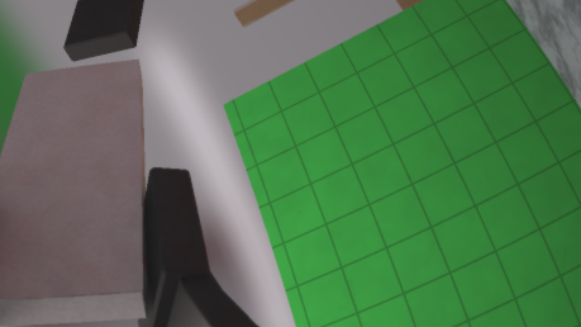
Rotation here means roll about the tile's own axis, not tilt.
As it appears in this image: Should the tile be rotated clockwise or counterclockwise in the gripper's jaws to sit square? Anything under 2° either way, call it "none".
Clockwise
